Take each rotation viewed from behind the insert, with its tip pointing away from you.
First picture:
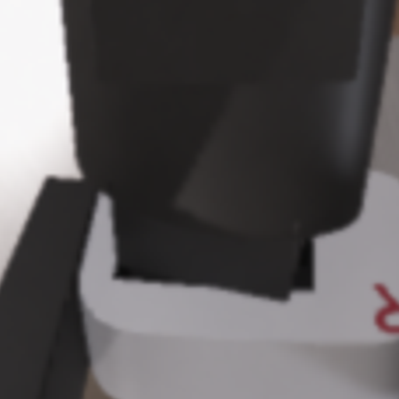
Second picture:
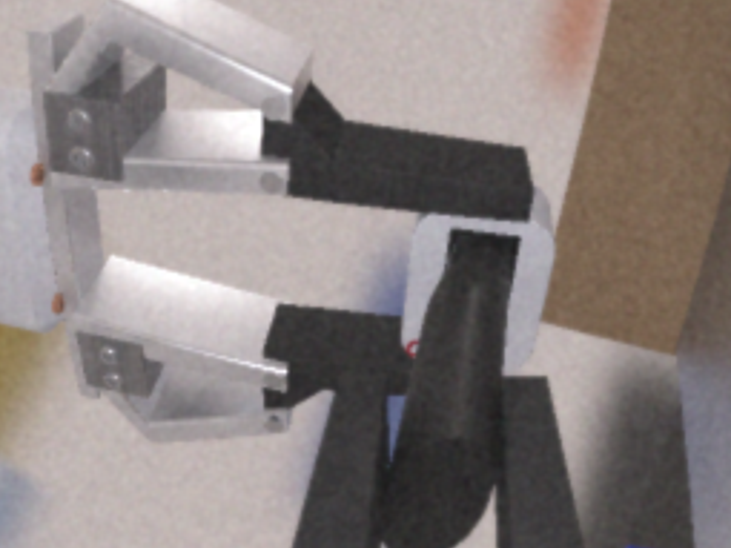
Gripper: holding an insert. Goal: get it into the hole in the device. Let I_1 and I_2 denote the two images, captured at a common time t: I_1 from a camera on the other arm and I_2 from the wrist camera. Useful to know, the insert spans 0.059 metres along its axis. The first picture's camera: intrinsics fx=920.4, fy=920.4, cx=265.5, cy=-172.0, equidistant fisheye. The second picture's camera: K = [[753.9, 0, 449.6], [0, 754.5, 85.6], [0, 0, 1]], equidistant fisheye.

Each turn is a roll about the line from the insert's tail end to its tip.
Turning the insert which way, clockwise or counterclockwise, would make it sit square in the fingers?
Counterclockwise
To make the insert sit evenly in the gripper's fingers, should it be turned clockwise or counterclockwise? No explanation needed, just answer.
Counterclockwise
